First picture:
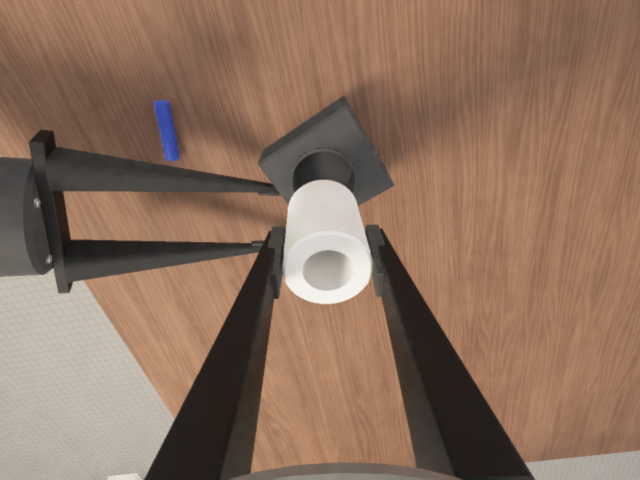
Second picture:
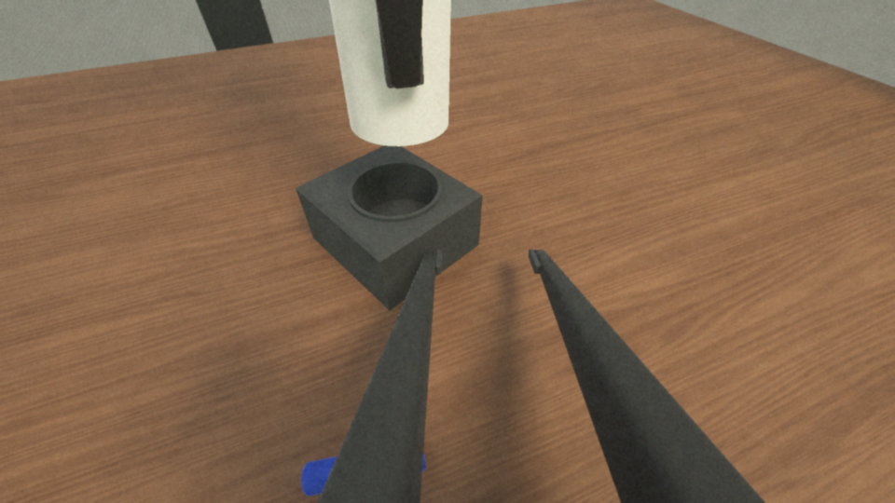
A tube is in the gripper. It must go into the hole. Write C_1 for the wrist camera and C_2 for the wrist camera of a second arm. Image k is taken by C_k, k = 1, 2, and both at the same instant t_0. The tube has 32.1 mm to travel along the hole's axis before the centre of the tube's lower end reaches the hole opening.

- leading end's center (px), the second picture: (399, 121)
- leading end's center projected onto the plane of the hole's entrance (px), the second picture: (406, 187)
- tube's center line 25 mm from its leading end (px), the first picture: (325, 236)
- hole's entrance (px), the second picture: (395, 187)
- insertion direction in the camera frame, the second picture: [0.01, 0.69, 0.73]
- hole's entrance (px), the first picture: (323, 182)
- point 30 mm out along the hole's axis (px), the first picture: (324, 202)
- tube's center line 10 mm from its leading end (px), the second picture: (398, 95)
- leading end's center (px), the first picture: (323, 212)
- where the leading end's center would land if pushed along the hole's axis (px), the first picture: (322, 189)
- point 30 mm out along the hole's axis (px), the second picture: (387, 126)
